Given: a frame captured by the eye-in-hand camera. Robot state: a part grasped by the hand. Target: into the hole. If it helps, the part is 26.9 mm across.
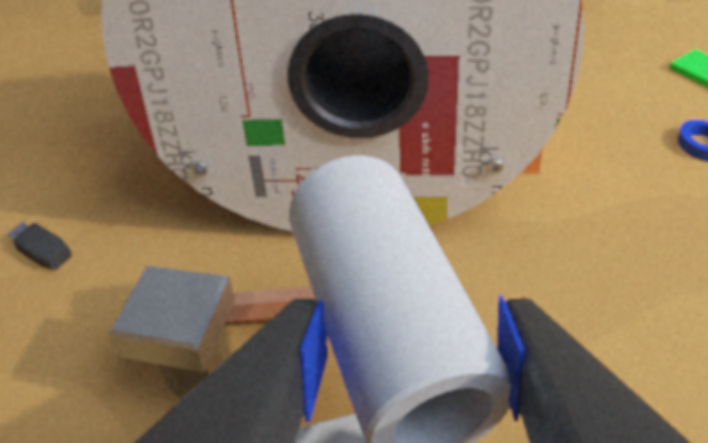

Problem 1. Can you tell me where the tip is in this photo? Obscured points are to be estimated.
(347, 206)
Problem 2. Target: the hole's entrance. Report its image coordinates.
(357, 80)
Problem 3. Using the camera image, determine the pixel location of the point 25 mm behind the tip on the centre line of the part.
(381, 283)
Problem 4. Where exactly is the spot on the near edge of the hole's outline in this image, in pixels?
(363, 33)
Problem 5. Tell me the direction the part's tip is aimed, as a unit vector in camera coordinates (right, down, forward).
[-0.32, -0.62, 0.71]
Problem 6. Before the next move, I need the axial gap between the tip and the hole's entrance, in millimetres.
37.0
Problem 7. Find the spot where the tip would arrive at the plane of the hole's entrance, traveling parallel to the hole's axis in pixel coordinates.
(357, 116)
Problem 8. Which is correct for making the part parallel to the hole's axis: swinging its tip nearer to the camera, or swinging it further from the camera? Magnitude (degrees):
3 deg nearer
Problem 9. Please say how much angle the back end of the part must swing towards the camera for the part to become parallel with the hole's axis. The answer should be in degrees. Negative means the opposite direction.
-3
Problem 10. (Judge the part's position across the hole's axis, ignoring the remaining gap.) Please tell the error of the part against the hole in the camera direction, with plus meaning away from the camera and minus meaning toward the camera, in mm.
+11.1 mm
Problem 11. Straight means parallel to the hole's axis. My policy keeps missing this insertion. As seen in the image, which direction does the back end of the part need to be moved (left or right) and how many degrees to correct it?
Left, 19 degrees
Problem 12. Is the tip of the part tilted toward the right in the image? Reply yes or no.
no
